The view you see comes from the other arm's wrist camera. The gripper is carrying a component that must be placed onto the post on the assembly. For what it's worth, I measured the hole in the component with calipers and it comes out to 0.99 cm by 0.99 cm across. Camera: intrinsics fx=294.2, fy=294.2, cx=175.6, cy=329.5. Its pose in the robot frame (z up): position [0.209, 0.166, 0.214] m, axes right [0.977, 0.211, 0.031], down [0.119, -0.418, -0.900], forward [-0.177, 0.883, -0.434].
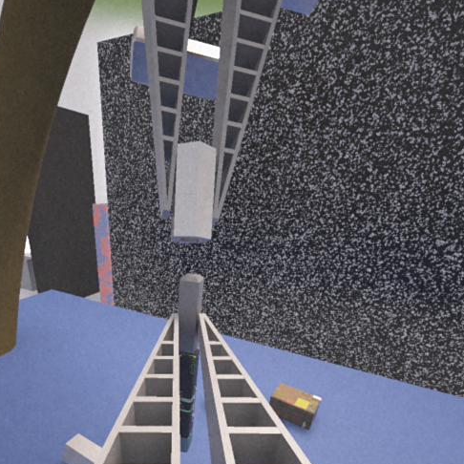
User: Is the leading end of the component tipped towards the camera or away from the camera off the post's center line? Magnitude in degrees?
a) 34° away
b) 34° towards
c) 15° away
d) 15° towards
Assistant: d
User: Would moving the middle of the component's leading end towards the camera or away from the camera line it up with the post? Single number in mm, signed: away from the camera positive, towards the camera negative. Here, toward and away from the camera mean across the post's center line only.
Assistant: -7.1
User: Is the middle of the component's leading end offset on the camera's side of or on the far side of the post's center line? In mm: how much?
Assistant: Far side, 7.1 mm
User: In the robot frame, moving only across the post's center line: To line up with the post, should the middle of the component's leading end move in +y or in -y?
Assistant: -y
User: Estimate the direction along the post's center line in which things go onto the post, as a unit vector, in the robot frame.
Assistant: [-0.01, -0.04, -1.00]
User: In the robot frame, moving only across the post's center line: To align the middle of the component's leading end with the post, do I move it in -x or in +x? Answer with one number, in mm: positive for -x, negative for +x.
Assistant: -3.0
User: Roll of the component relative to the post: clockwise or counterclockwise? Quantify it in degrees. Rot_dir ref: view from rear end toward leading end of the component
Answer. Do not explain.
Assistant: Counterclockwise, 27°
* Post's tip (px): [192, 275]
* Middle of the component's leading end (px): [190, 240]
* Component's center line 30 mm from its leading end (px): [193, 171]
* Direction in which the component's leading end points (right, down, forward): [-0.04, 0.99, 0.15]
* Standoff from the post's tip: 14.7 mm
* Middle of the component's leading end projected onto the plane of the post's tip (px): [188, 271]
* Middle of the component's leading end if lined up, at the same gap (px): [194, 242]
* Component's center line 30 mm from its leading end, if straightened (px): [195, 166]
